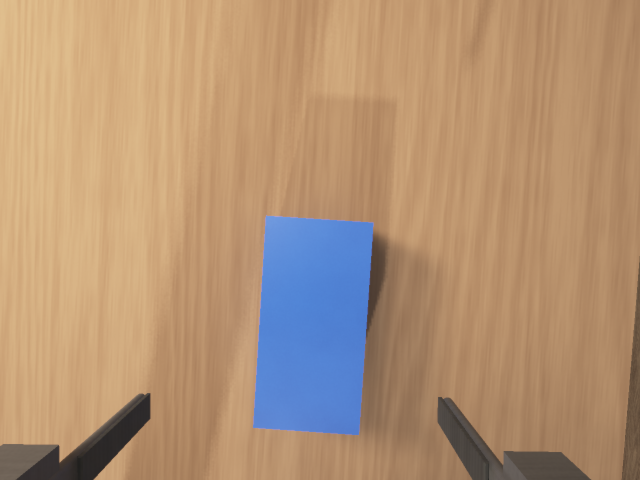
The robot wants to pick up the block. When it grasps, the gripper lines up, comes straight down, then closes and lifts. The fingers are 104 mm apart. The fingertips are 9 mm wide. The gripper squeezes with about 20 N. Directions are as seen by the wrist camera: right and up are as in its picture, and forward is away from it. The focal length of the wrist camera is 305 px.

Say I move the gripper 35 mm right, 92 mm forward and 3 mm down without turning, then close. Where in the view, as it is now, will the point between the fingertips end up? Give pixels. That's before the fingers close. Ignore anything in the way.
(358, 336)

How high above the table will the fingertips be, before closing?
10 mm

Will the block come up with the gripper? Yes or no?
No

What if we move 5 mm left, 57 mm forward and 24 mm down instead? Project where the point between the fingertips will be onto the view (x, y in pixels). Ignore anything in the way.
(294, 394)

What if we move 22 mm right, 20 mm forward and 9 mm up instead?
(348, 359)
